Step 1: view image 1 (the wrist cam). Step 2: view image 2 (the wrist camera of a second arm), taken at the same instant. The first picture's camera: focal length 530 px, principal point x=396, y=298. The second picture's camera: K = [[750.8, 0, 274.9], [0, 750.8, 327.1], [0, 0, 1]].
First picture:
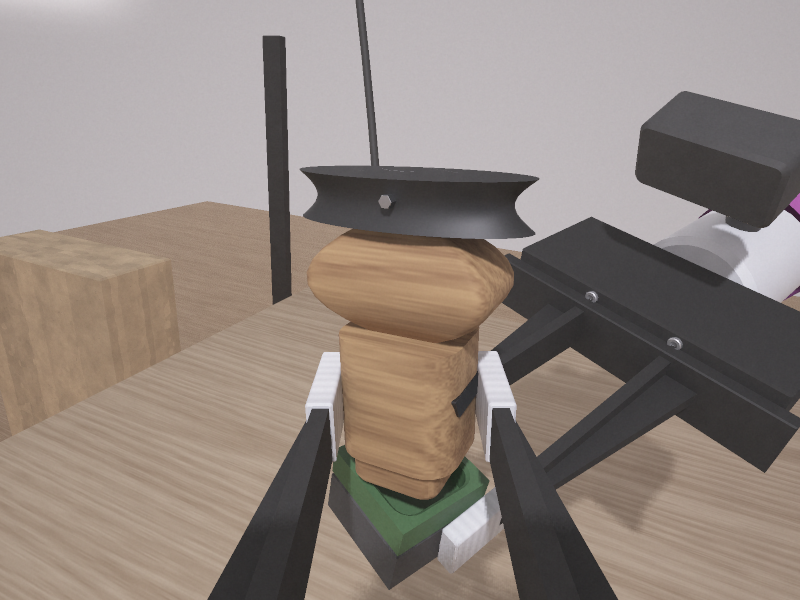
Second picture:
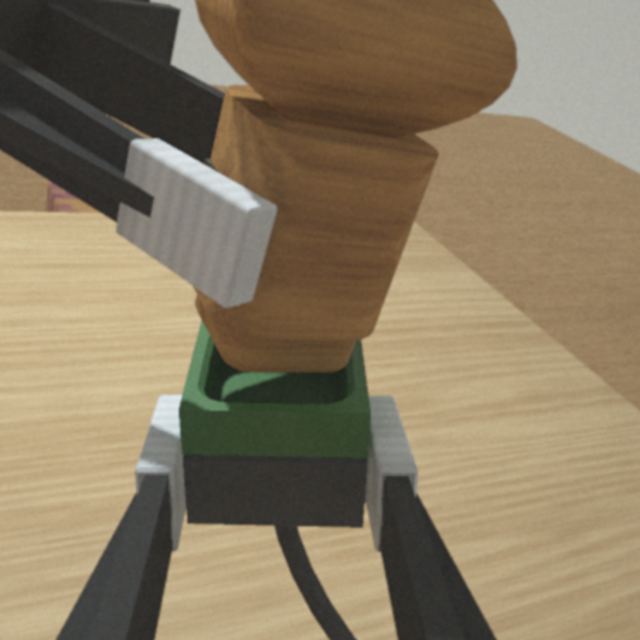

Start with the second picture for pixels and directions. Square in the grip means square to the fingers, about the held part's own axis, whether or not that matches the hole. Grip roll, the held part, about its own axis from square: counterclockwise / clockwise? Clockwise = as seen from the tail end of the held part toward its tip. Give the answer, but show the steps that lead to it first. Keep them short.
Across its tip, its midline runs from x=209, y=334 to x=323, y=337
Square in the fingers, that would run from x=224, y=350 to x=307, y=323
So it's rolled about 26° clockwise
So: Clockwise
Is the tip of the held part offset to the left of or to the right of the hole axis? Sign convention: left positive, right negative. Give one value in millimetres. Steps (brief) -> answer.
Tip at x=268, y=336, hole at x=277, y=361
Gap along the axis ≈ 3.4 mm
Pushed straight in, it lands at x=268, y=353
Its miss has a component of 8.6 px left
Scale that way ≈ 5.94 px/mm
Offset = 8.6 / 5.94 = 1.4 mm
So: 1.4
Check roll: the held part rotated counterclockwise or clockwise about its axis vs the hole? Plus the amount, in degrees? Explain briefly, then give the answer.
Across its tip, its midline runs from x=209, y=334 to x=323, y=337
Matched to the hole, that would run from x=207, y=320 to x=329, y=350
So it's rolled about 24° counterclockwise
So: 24° counterclockwise
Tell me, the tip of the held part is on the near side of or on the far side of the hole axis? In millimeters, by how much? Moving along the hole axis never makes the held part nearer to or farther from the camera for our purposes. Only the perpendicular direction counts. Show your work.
The second picture: tip at x=268, y=336, hole at x=277, y=361
The first picture: tip at x=410, y=463, hole at x=412, y=464
Let g be the gap along the axis, d the offset away from the second picture's camera, and s the offset to the right in the second picture
s ≈ -1.4 mm
In the second picture it looks 4.2 mm out along the axis: 0.86 g + 0.52 d = 4.2
In the first picture it looks 0.1 mm out along the axis: 0.67 g - 0.59 d + 0.45 s = 0.1
Solving: g = 3.3 mm, d = 2.6 mm
So: 2.6 mm to the far side
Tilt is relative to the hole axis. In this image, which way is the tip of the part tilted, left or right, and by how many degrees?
Left, 15 degrees
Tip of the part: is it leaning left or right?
Left.
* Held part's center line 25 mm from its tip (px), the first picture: x=409, y=376
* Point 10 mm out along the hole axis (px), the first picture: x=418, y=437
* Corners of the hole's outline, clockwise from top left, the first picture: x=350, y=452, x=417, y=420, x=473, y=477, x=405, y=518
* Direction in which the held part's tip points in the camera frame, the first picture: [0.01, 0.94, 0.35]
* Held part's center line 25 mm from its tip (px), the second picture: x=309, y=197
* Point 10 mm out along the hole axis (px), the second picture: x=277, y=307
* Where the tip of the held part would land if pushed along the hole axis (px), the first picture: x=408, y=472
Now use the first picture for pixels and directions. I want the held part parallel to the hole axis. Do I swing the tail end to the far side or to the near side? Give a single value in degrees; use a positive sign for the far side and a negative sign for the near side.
-9
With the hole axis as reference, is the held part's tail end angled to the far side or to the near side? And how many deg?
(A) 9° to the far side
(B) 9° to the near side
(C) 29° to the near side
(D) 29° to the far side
A
